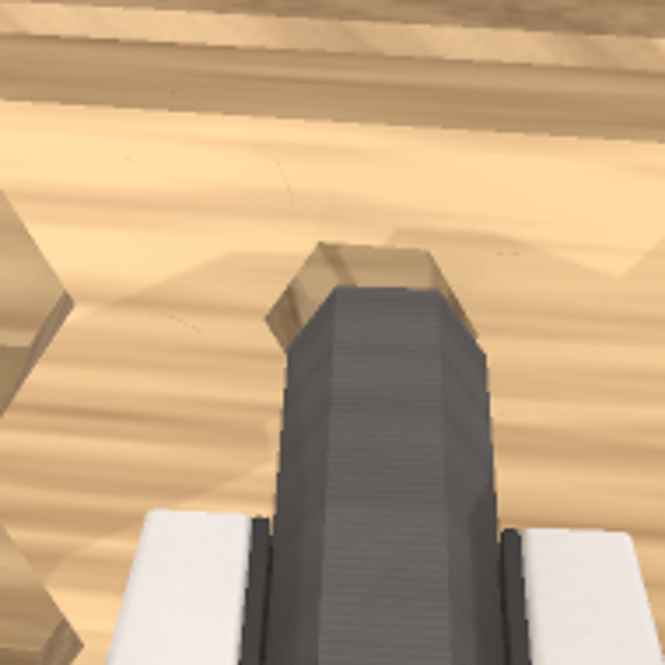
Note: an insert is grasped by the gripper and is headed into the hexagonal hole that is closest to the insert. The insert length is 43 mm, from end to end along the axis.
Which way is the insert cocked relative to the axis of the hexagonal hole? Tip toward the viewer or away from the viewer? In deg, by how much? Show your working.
If it were straight, the insert would be seen about 36° from end-on
It's seen about 46° from end-on
Its tail end leans 46 - 36 = 10° away from the viewer, so its tip points toward the viewer
Answer: 10° toward

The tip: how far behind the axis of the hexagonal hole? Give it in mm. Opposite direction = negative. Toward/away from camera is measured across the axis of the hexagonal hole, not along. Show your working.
Tip at x=386, y=351, hexagonal hole at x=370, y=327
Gap along the axis ≈ 8.2 mm
Pushed straight in, it lands at x=389, y=294
Its miss has a component of 34.5 px toward the viewer
Scale that way ≈ 9.72 px/mm
Offset = 34.5 / 9.72 = 3.5 mm
Answer: -3.5

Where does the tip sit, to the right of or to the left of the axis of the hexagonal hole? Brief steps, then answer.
Tip at x=386, y=351, hexagonal hole at x=370, y=327
Gap along the axis ≈ 8.2 mm
Pushed straight in, it lands at x=389, y=294
Its miss has a component of 16.9 px to the right
Scale that way ≈ 11.29 px/mm
Offset = 16.9 / 11.29 = 1.5 mm
Answer: right
